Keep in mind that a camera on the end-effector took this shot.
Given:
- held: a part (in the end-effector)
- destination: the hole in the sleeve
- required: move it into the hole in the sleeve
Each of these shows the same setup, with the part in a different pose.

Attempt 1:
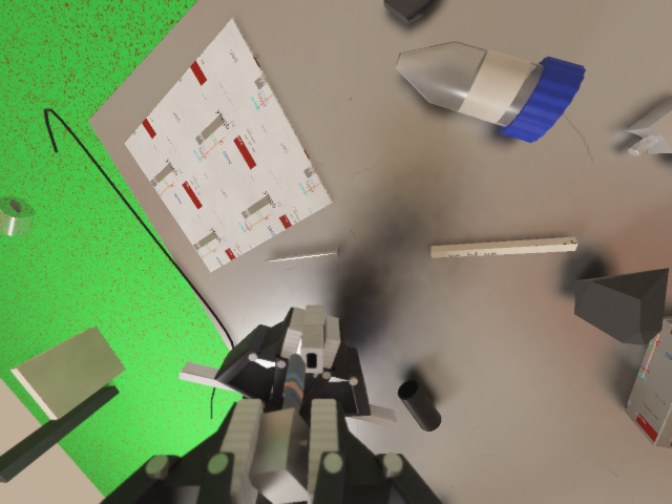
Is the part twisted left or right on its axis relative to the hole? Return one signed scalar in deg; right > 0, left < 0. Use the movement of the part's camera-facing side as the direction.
-21

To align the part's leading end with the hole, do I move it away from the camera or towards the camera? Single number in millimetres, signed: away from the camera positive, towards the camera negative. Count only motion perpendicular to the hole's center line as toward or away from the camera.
+7.2

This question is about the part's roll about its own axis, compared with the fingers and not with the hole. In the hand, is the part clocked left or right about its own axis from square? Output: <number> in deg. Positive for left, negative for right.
+21
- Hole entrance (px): (311, 360)

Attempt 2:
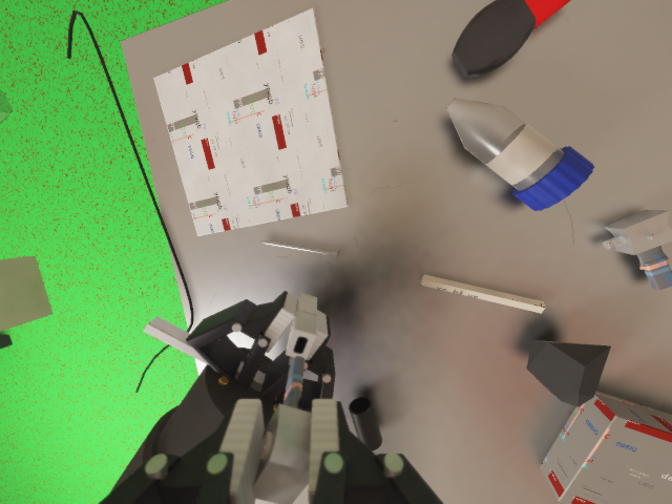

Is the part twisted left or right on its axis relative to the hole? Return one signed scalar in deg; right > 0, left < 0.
+5

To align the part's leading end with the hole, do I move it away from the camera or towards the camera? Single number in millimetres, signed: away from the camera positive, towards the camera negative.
-2.0

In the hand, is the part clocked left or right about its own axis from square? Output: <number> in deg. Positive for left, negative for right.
-23
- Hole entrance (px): (300, 345)
